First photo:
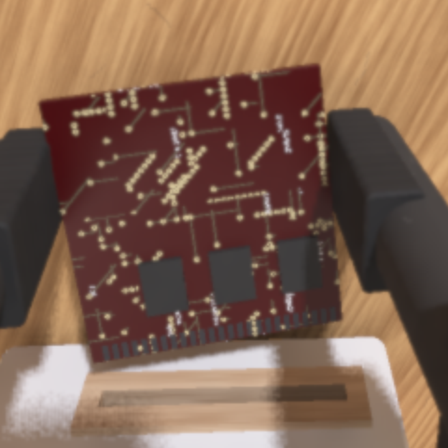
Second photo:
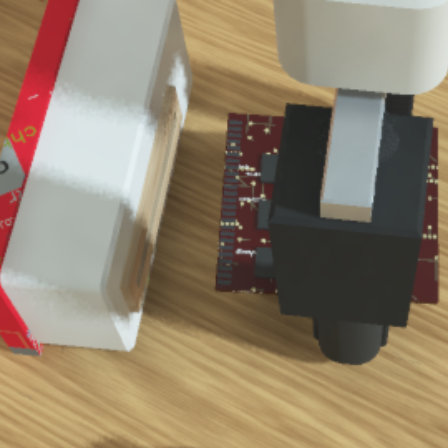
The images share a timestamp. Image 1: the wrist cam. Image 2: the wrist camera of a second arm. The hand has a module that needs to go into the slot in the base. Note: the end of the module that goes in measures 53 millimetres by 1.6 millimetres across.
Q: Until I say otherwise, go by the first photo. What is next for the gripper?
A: Tilt the module's back end 5° to the right and 6° toward the viewer, pivoting on its leading end. Twist it 5° clockwise, as seen from its back end. Move the module 1 mm away from the viewer. Then push it straight in.
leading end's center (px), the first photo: (220, 339)
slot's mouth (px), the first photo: (223, 395)
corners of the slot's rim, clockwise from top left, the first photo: (102, 390), (345, 383), (347, 400), (97, 407)
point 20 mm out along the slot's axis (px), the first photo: (220, 326)
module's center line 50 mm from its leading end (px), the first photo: (188, 123)
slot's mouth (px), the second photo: (157, 196)
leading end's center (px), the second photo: (221, 199)
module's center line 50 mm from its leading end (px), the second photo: (407, 211)
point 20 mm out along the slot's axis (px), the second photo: (230, 202)
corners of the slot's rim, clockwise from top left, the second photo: (174, 110), (177, 119), (139, 288), (136, 281)
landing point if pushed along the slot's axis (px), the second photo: (156, 193)
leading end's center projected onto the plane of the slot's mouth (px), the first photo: (223, 400)
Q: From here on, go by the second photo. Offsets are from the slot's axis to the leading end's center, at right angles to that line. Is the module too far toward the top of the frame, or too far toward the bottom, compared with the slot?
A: Too far toward the top
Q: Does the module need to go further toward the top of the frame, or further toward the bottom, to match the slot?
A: Further toward the bottom
